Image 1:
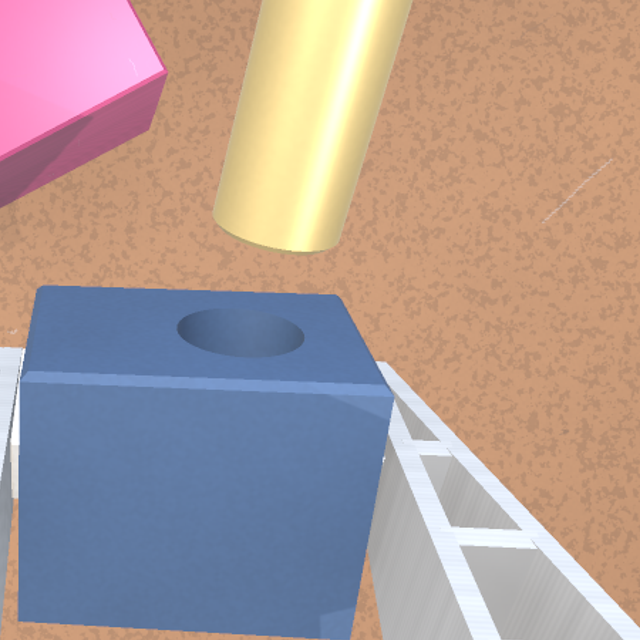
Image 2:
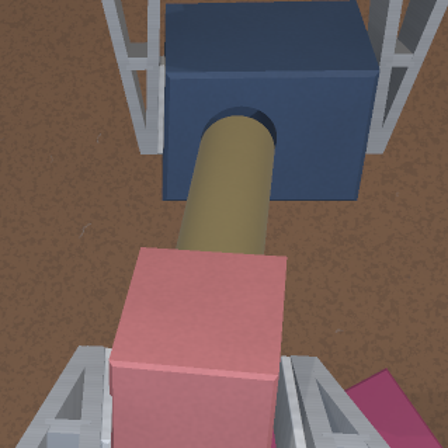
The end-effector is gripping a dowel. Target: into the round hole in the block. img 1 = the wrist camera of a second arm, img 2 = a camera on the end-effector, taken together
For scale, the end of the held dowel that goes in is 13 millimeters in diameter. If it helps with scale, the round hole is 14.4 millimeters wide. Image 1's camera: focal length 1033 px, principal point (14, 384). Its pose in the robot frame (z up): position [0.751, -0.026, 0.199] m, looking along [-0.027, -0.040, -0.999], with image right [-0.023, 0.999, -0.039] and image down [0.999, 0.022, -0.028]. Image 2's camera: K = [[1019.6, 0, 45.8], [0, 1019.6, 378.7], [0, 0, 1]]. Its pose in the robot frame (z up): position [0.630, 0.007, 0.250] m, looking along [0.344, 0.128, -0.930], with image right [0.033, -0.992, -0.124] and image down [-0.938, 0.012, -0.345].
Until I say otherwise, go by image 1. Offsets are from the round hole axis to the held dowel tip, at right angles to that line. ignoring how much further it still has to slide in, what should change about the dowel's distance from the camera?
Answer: make it farther
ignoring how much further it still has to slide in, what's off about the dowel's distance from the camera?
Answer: it's too close
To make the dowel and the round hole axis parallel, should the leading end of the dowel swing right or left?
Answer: Right
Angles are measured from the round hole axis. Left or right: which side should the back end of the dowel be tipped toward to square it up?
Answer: Left
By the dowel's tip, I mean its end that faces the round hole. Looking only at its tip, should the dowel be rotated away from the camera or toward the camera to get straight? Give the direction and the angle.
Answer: Toward the camera, 3°
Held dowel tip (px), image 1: (273, 231)
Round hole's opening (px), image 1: (240, 331)
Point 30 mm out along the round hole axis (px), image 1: (269, 59)
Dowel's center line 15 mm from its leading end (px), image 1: (313, 85)
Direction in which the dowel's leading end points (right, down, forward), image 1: [-0.12, 0.85, 0.51]
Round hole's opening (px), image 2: (238, 140)
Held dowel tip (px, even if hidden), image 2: (236, 148)
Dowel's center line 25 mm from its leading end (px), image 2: (225, 218)
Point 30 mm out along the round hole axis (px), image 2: (247, 229)
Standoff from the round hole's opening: 13.8 mm
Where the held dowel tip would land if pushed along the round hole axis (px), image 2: (233, 111)
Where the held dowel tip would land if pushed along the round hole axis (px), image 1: (259, 354)
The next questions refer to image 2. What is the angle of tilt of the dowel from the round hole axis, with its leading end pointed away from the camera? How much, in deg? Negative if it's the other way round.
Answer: 5
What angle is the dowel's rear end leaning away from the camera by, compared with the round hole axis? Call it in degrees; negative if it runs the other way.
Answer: -5
